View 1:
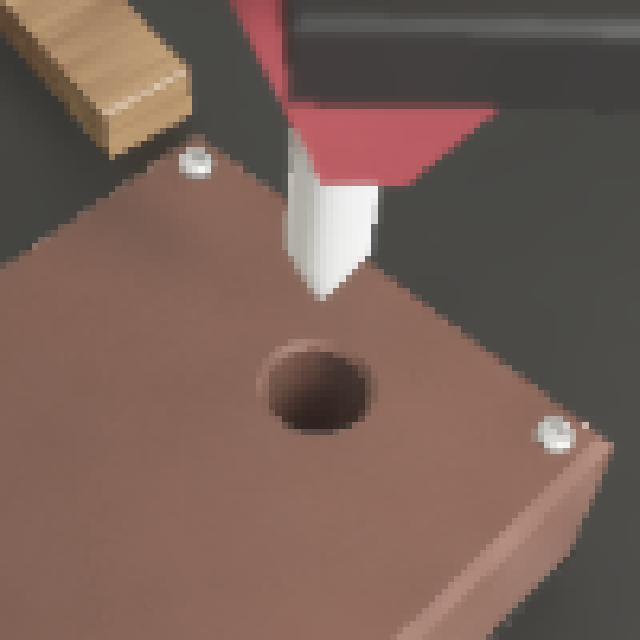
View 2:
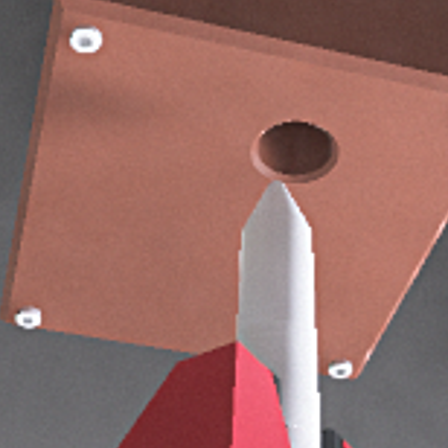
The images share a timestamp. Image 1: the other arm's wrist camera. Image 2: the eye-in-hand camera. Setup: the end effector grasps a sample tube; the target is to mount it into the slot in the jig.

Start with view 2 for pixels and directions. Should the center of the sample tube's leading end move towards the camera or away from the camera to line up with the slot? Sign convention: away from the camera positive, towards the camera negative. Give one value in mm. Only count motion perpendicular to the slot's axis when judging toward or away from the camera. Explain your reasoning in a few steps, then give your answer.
View 2: leading end at (276, 186), slot at (294, 153)
View 1: leading end at (321, 289), slot at (316, 386)
Let g be the gap along the axis, d the offset away from view 2's camera, and s the offset to the right in view 2
s ≈ -2.8 mm
In view 2 it looks 4.4 mm out along the axis: 0.73 g + 0.68 d + 0.01 s = 4.4
In view 1 it looks 10.9 mm out along the axis: 0.59 g - 0.76 d - 0.29 s = 10.9
Solving: g = 10.7 mm, d = -5.0 mm
Answer: 5.0
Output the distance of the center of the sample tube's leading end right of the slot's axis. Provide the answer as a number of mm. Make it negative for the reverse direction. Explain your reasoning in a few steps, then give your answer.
Leading end at (276, 186), slot at (294, 153)
Gap along the axis ≈ 10.8 mm
Pushed straight in, it lands at (276, 130)
Its miss has a component of 18.0 px left
Scale that way ≈ 6.49 px/mm
Offset = 18.0 / 6.49 = 2.8 mm
Answer: -2.8
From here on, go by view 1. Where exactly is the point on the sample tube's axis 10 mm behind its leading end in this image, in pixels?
(328, 230)
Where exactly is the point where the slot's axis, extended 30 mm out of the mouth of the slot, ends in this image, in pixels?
(338, 211)
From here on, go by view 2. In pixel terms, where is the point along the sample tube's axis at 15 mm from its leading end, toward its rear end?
(276, 279)
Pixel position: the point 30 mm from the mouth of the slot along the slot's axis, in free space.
(298, 333)
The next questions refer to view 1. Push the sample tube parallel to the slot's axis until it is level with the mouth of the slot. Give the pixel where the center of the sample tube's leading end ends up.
(314, 347)
